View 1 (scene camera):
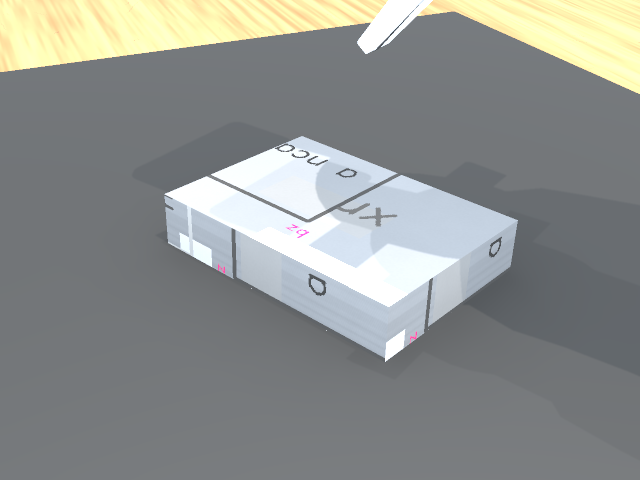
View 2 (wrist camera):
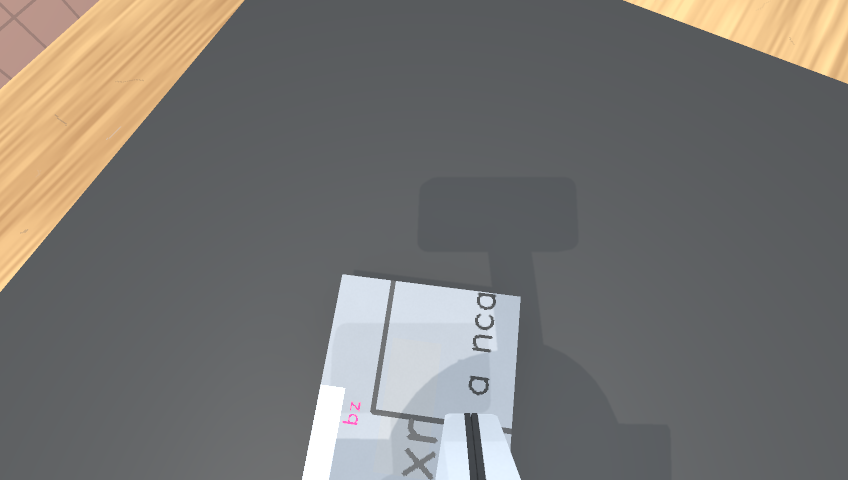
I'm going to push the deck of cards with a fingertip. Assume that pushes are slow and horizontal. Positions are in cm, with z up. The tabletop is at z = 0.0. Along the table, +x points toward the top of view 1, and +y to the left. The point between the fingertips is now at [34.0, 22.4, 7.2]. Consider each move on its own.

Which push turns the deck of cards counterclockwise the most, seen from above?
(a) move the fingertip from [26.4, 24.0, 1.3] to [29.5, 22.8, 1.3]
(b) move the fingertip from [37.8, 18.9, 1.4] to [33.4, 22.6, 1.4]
(a)

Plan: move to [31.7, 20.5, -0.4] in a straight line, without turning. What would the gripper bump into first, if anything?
The deck of cards

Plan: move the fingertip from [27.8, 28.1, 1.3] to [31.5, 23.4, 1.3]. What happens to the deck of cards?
It slides, and turns counterclockwise by about 20° (seen from above).

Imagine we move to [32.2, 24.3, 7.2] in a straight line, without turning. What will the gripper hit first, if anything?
Nothing

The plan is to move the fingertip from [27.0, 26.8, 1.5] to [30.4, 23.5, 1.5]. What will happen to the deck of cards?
It slides, and turns counterclockwise by about 15° (seen from above).

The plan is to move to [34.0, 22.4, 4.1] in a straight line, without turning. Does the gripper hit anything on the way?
No
